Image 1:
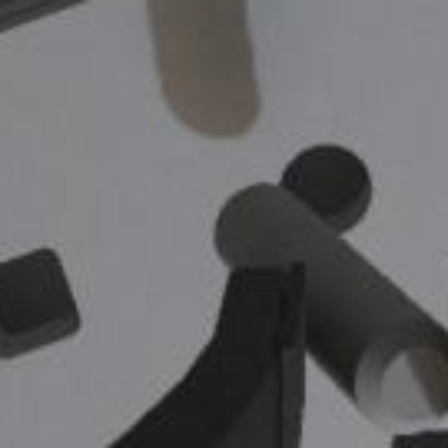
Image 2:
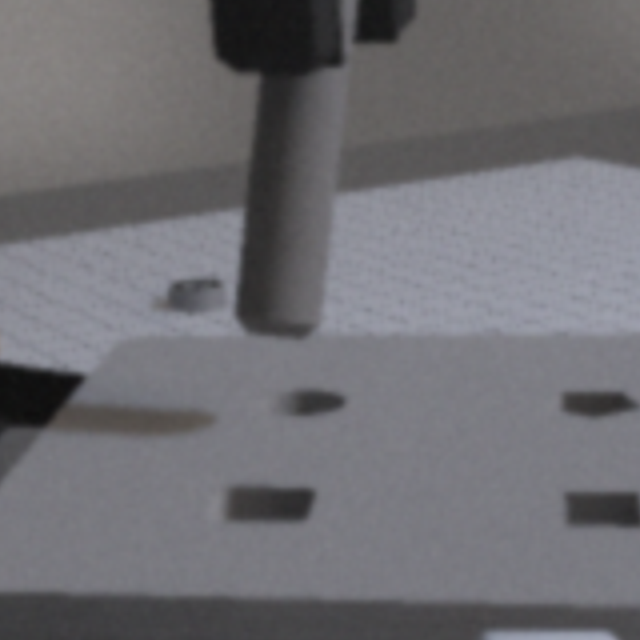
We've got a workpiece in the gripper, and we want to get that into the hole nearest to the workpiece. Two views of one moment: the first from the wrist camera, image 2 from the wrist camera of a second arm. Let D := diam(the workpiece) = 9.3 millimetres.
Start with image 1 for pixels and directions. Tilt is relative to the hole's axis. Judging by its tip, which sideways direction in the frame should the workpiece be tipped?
Right

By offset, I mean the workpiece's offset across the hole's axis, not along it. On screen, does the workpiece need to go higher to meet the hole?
Yes

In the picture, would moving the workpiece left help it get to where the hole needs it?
No

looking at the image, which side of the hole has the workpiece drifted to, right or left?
left
